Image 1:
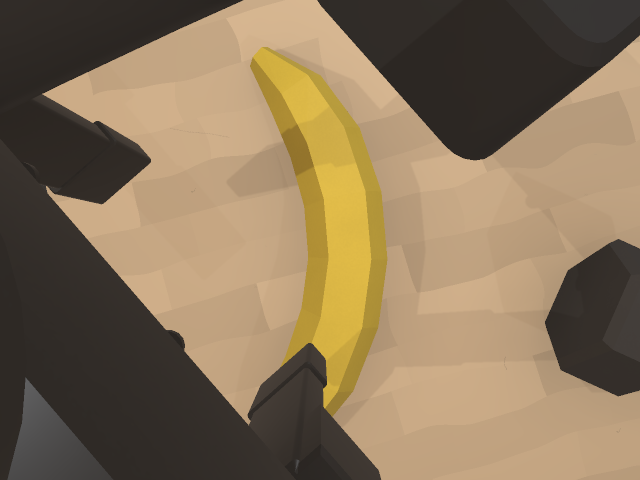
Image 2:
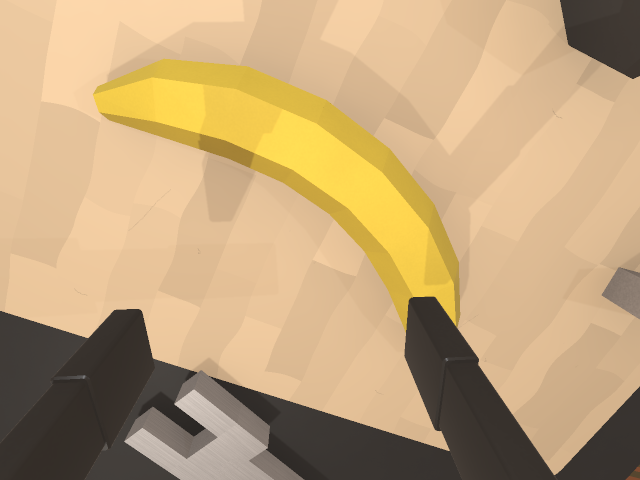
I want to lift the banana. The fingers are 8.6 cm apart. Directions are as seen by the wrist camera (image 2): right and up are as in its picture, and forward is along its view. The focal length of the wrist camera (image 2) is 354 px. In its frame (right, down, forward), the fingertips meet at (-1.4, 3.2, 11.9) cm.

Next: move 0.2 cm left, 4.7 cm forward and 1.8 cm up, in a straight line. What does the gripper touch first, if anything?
The banana
